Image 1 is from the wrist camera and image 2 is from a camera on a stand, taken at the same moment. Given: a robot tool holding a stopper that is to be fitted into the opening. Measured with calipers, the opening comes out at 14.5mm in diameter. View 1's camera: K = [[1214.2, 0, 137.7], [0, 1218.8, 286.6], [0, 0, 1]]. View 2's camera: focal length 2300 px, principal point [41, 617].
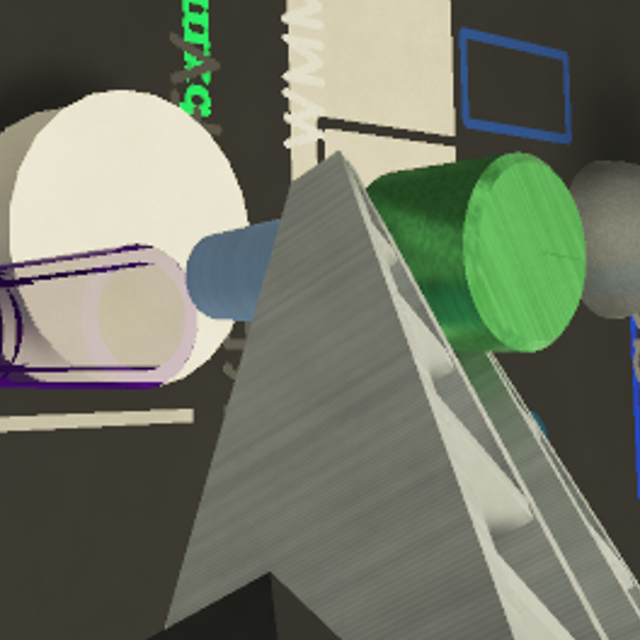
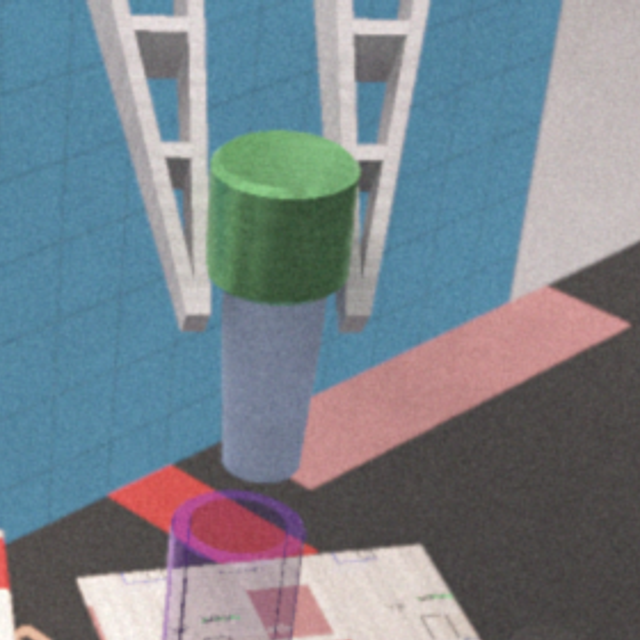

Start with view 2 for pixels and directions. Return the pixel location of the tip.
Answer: [261, 461]

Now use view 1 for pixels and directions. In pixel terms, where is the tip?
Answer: [218, 276]

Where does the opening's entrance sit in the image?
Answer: [143, 316]

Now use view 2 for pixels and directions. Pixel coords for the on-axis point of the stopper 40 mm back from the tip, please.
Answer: [282, 201]

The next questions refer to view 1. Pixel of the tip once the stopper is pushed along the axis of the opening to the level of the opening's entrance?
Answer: [152, 283]

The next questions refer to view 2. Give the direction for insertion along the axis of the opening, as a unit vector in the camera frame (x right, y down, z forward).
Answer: [-0.04, 0.81, 0.59]

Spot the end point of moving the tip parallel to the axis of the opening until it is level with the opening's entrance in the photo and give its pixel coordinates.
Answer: [252, 542]

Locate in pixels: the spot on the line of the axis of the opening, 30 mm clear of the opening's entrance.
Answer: [257, 344]

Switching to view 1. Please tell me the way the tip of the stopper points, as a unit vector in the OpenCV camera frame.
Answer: [-0.61, 0.05, 0.79]

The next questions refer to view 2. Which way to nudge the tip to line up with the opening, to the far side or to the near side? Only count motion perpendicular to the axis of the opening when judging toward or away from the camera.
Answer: Far side

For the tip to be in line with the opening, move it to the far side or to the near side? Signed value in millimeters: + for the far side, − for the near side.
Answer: +4.1

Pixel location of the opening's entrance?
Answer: [238, 525]

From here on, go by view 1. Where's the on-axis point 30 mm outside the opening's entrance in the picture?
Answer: [299, 304]

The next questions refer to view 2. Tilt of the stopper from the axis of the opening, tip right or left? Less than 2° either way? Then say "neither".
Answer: neither

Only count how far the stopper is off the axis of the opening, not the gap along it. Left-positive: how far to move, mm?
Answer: 2.3 mm

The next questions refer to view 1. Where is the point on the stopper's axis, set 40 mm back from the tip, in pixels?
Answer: [483, 255]

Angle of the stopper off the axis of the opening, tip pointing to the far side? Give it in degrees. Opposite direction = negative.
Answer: -1
